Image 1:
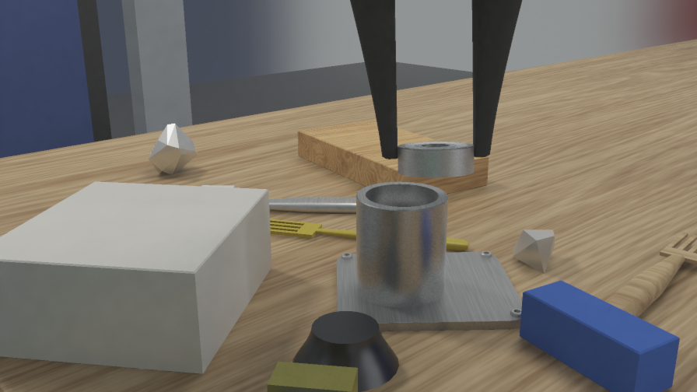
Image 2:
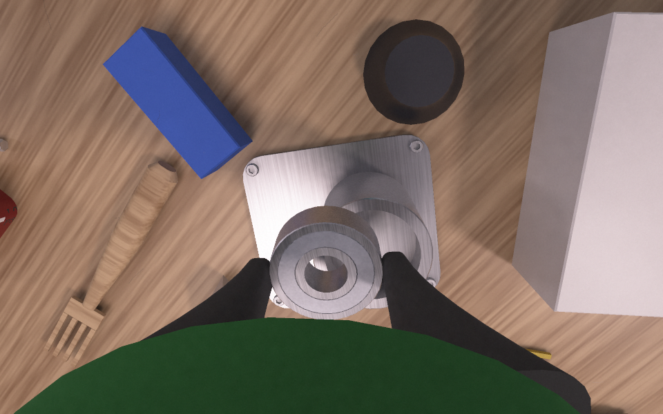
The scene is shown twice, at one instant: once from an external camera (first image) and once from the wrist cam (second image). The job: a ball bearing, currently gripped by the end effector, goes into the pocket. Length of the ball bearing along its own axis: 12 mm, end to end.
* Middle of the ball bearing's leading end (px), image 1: (435, 171)
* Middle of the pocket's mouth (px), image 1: (402, 194)
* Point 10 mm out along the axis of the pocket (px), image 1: (402, 173)
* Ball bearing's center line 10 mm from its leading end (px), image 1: (435, 148)
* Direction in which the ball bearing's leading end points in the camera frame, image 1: [0.03, 0.98, 0.18]
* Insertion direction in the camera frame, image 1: [0.00, 0.95, 0.31]
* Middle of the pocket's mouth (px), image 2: (372, 256)
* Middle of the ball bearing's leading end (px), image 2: (327, 253)
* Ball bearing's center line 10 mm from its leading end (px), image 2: (326, 271)
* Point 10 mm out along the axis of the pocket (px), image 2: (373, 268)
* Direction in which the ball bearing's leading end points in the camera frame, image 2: [0.02, -0.40, 0.92]
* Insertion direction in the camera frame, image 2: [0.06, -0.27, 0.96]
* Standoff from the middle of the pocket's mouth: 13.0 mm
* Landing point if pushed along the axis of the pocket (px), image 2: (329, 239)
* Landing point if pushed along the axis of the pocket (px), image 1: (434, 200)
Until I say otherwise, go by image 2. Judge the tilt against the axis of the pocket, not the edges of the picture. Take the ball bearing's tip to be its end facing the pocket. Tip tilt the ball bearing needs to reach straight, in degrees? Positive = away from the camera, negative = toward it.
+8°
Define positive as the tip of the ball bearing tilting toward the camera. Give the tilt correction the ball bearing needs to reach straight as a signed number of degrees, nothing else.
-8
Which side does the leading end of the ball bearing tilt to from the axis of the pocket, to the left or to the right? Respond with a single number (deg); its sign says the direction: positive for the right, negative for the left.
-2
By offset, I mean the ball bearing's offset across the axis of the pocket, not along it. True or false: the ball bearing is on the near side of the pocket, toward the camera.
True
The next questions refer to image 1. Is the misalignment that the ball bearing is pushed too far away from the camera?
No
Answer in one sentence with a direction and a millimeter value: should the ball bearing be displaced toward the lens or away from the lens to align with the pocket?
It should be displaced 6.2 mm away from the lens.
